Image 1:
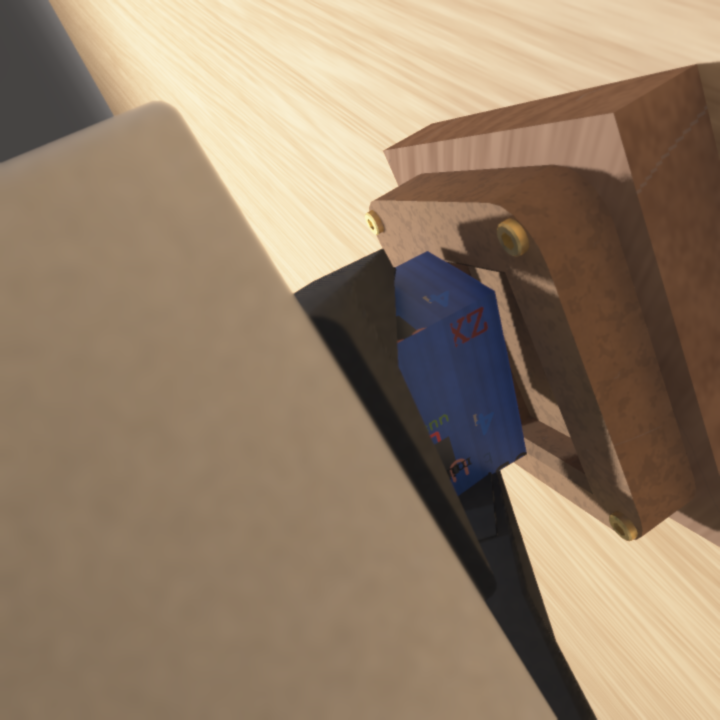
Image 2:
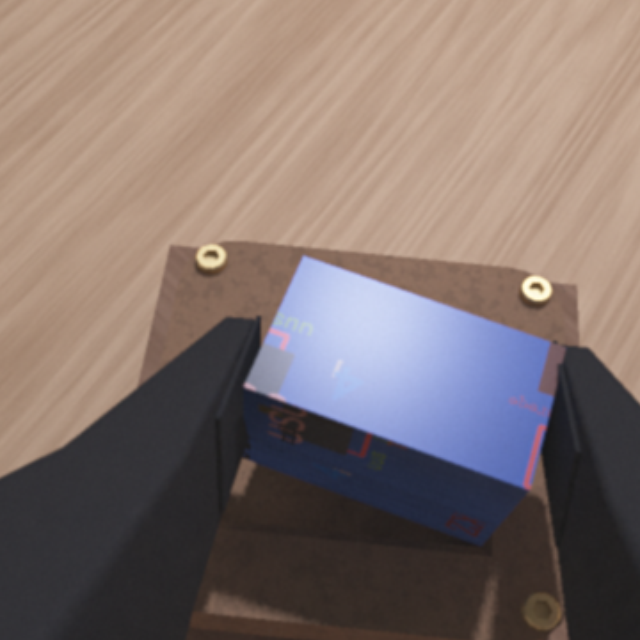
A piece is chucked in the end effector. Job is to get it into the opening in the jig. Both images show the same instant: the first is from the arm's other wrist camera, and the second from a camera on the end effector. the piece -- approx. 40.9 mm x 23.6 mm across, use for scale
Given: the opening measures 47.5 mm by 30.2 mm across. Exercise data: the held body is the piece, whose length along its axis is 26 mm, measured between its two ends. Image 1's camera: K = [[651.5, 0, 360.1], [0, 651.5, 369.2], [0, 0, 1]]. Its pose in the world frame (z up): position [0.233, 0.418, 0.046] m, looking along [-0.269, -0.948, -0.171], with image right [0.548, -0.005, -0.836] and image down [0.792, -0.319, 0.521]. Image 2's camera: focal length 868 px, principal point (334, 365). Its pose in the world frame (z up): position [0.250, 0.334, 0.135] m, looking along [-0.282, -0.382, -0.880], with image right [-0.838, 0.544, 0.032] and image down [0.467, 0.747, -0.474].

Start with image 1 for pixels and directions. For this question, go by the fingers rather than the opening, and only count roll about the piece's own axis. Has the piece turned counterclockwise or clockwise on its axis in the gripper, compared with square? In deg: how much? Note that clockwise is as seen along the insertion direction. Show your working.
Across its leading end, its midline runs from (458, 269) to (494, 425)
Square in the fingers, that would run from (446, 264) to (506, 434)
So it's rolled about 13° clockwise
So: Clockwise, 13 degrees

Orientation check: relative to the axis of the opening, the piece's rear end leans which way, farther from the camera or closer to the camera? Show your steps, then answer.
If it were straight, the piece would be seen about 71° from end-on
It's seen about 69° from end-on
Its rear end leans 71 - 69 = 2° closer to the camera, so its leading end points farther from the camera
So: Closer

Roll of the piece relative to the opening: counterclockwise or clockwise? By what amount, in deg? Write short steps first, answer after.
Across its leading end, its midline runs from (458, 269) to (494, 425)
Matched to the opening, that would run from (445, 263) to (507, 435)
So it's rolled about 14° clockwise
So: Clockwise, 14 degrees

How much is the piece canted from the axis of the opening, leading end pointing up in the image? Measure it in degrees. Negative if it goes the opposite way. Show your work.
Leading end at (478, 354)
10 mm back along its center line: (437, 376)
If it were straight, that would be at (438, 379)
The difference has a component of 2.9 px up in the image
At about 4.93 px/mm, that's 2.9 / 4.93 = 0.6 mm
Its rear end leans asin(0.6 / 10) = 3° that way, so its leading end points down in the image
So: -3

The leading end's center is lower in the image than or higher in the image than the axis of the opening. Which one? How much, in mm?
Higher, 5.6 mm

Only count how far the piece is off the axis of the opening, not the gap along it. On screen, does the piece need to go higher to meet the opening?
No

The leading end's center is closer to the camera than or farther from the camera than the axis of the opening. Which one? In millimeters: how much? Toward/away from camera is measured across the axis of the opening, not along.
Closer, 3.1 mm

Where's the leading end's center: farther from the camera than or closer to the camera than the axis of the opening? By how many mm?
Closer, 3.1 mm
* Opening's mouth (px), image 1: (503, 369)
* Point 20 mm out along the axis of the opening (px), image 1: (425, 420)
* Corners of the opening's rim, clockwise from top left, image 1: (428, 263), (502, 280), (583, 483), (504, 433)
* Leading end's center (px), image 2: (382, 439)
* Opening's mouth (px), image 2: (343, 443)
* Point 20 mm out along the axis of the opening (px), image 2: (349, 392)
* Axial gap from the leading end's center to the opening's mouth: 3.8 mm
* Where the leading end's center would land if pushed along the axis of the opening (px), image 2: (380, 448)
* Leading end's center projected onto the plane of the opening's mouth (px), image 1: (493, 344)
